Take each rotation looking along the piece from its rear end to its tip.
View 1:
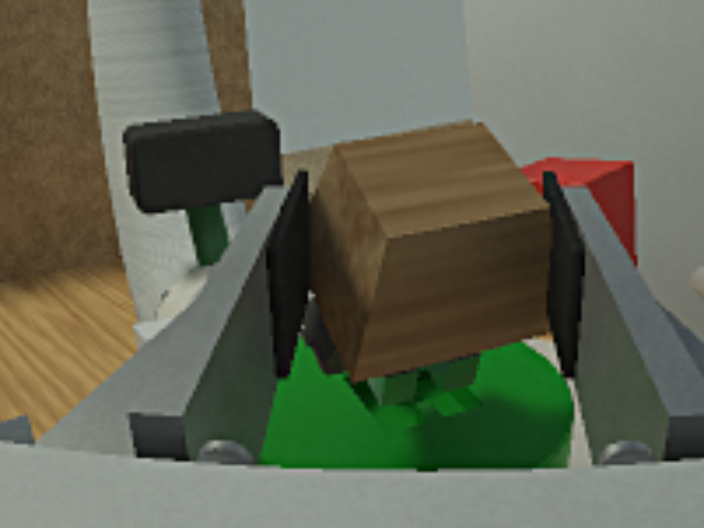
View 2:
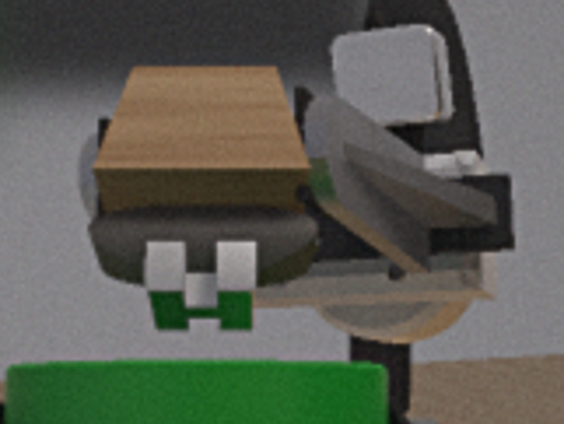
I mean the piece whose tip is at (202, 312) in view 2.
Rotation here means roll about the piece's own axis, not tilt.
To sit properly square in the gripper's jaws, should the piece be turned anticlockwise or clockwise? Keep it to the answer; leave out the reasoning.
Clockwise
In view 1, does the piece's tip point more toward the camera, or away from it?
Away
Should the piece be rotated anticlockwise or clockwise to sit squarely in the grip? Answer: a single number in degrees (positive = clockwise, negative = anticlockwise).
23
